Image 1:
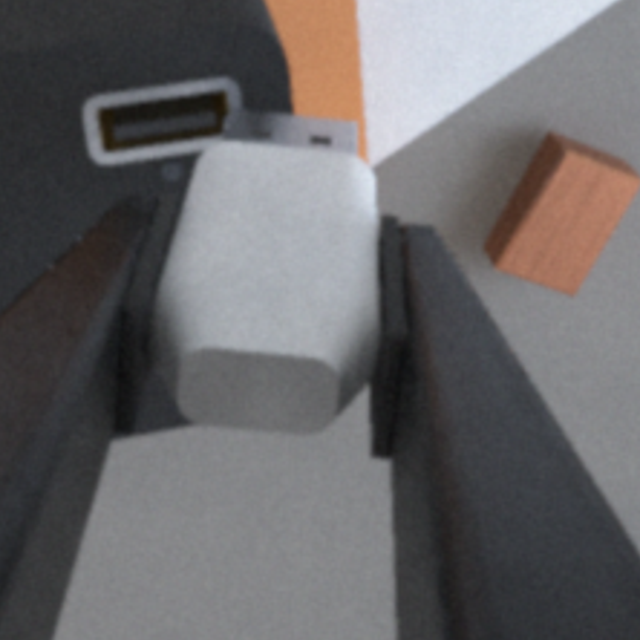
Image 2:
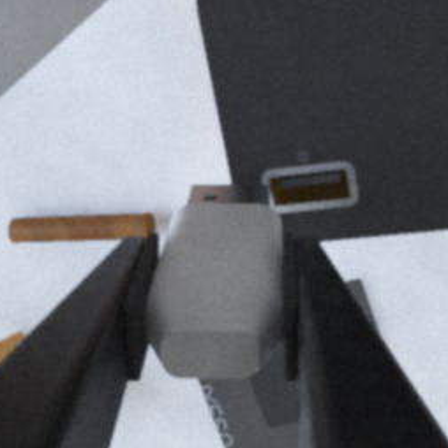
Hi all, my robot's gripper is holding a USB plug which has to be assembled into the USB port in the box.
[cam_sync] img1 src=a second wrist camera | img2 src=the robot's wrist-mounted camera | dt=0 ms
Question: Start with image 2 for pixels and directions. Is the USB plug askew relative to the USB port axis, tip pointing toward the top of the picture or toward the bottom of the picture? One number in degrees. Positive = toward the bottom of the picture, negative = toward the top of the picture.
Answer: -3
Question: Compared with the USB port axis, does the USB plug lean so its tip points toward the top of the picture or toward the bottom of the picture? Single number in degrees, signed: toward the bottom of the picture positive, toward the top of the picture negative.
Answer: -3
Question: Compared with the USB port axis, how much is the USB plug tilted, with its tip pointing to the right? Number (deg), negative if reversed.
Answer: -12
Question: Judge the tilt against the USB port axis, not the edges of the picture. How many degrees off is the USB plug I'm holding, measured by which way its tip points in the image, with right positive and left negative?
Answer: -12°
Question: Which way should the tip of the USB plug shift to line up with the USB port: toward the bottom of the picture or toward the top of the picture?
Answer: Up
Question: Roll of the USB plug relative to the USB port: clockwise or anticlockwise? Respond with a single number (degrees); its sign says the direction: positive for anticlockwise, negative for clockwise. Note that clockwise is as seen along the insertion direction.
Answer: -11
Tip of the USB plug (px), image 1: (291, 136)
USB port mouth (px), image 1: (164, 121)
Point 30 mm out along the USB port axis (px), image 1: (187, 297)
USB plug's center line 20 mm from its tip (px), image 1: (278, 234)
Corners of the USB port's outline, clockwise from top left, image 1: (95, 107), (226, 88), (232, 134), (102, 153)
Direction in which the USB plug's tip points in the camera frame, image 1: [0.00, -0.28, 0.96]
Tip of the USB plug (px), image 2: (230, 197)
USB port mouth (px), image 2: (309, 187)
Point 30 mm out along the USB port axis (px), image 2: (270, 268)
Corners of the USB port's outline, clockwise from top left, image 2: (268, 177), (346, 168), (351, 198), (273, 206)
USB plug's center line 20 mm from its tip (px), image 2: (223, 257)
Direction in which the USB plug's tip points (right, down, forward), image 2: [0.00, -0.28, 0.96]
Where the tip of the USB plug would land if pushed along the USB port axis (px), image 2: (238, 187)
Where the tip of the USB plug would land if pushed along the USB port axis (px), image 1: (284, 115)
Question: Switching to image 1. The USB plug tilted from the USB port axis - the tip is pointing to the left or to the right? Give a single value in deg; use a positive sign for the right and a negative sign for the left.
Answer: 10
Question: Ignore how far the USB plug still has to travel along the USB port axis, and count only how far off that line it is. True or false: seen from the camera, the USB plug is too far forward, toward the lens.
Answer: False
